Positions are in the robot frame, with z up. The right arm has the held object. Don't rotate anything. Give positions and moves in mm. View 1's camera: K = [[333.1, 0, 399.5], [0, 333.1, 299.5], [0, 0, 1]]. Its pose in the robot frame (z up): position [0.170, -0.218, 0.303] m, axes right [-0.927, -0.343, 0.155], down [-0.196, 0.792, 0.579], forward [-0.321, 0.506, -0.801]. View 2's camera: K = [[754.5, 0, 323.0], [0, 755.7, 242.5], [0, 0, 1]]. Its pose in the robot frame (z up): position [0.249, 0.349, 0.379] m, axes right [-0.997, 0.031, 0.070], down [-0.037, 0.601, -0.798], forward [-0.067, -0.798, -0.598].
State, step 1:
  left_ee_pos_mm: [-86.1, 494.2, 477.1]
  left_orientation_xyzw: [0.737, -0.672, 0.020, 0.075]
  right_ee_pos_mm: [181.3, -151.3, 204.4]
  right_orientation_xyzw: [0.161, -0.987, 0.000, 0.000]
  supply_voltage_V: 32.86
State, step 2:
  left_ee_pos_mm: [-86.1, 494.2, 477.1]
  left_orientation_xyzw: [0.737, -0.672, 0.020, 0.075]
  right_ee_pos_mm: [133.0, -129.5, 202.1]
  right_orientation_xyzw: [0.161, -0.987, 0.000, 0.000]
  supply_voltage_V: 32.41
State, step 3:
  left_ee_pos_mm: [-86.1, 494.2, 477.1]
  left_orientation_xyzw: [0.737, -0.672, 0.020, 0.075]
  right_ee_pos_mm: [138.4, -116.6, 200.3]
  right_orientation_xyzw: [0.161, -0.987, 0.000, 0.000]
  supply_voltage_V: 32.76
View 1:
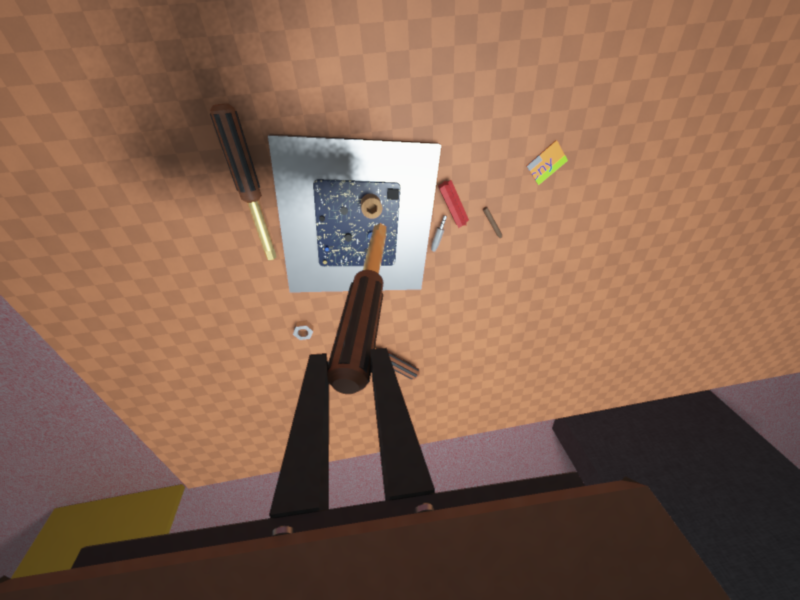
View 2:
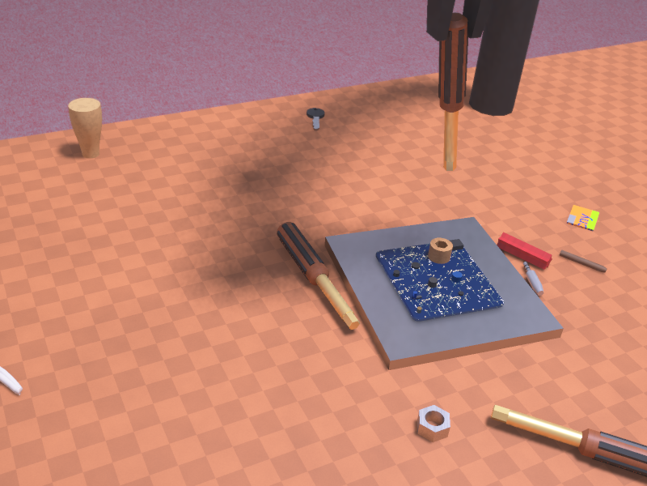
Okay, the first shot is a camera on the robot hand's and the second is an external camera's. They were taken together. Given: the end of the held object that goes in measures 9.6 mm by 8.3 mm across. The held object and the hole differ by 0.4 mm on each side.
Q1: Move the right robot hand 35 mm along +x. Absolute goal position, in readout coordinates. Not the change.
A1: [173.4, -116.6, 200.3]
